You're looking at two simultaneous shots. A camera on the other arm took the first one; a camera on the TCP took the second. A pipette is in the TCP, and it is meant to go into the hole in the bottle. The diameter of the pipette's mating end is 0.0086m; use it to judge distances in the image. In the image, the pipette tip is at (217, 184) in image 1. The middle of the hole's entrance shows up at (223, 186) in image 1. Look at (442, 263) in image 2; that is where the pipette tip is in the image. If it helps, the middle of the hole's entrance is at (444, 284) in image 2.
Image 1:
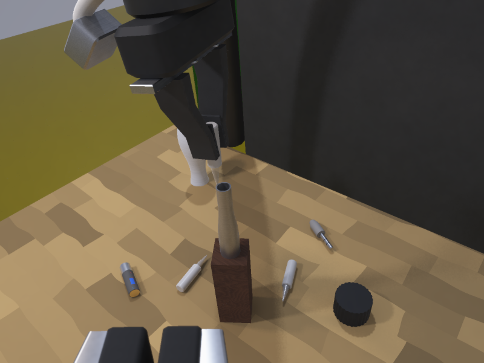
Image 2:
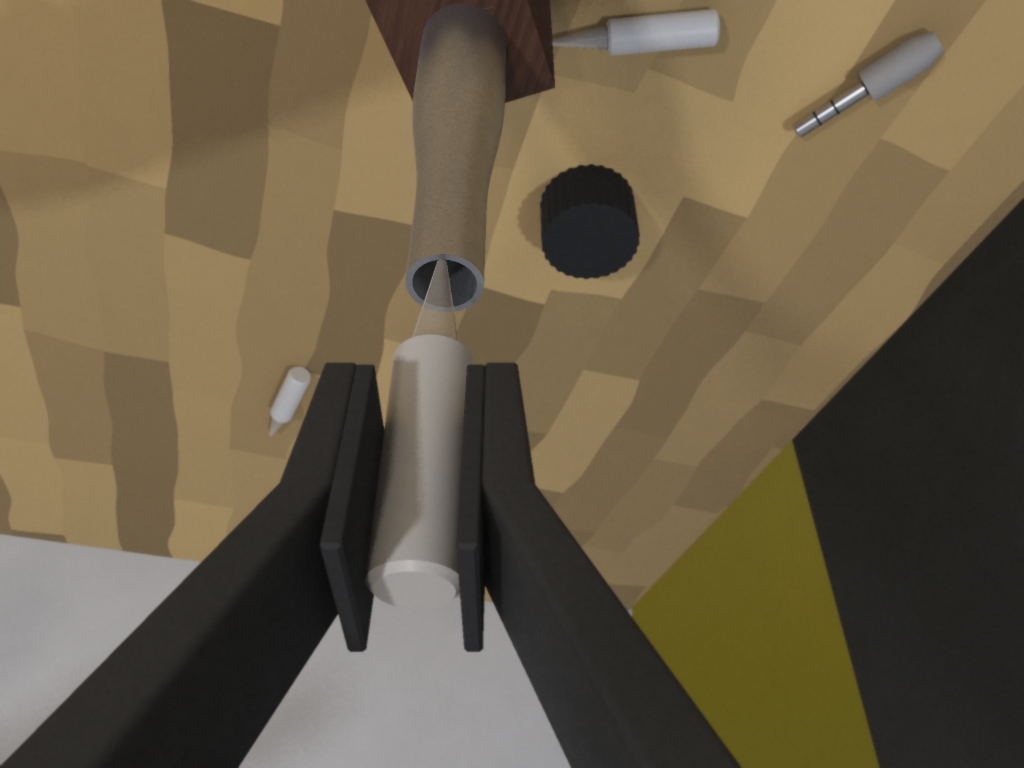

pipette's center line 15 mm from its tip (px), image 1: (215, 171)
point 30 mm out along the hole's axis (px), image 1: (220, 159)
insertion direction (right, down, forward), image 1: [0.05, 0.79, 0.61]
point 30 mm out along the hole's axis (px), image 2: (434, 413)
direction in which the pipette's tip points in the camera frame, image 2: [0.00, -0.76, 0.64]
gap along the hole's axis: 1.1 mm
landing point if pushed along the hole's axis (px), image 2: (442, 259)
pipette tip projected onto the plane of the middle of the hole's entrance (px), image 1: (217, 185)
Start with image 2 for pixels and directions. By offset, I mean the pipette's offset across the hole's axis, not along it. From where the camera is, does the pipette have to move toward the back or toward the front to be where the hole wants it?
back
